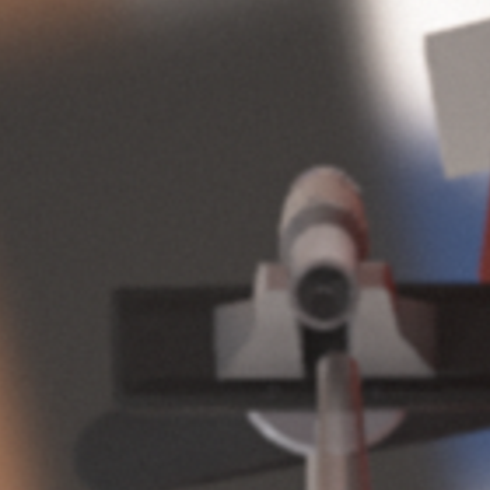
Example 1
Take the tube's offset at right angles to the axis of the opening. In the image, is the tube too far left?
No
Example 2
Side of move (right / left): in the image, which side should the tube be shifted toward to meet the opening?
Left
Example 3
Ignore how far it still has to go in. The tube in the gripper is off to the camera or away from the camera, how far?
Away from the camera, 12.1 mm.
